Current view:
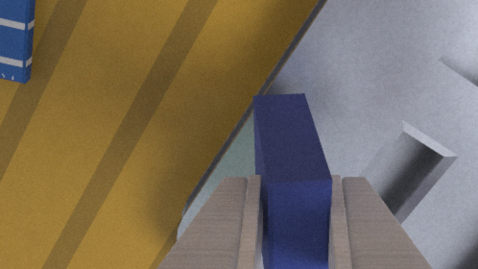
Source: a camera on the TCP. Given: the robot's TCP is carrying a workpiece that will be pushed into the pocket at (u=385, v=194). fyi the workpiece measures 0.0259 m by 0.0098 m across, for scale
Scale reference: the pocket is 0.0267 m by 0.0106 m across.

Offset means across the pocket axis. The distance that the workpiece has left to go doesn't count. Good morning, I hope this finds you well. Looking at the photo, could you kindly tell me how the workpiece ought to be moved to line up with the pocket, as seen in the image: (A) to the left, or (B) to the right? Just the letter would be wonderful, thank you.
B
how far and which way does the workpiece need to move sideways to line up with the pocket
20 mm right
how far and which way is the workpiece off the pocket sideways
20 mm left
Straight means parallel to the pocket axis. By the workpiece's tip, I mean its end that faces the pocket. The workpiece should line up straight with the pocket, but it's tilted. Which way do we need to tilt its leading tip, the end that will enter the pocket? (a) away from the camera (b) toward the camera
a
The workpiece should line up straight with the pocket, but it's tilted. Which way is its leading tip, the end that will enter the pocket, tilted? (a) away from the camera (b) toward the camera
b
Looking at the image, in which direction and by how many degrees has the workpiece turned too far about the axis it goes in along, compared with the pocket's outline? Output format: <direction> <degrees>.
counterclockwise 33
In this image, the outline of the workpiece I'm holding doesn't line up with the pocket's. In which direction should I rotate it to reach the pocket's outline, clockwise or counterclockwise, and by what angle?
Clockwise, 33°.
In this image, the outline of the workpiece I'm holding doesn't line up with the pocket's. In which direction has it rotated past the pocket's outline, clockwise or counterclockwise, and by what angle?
Counterclockwise, 33°.
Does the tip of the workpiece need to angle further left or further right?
Further right
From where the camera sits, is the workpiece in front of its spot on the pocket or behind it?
in front
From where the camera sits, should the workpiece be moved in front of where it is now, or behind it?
behind
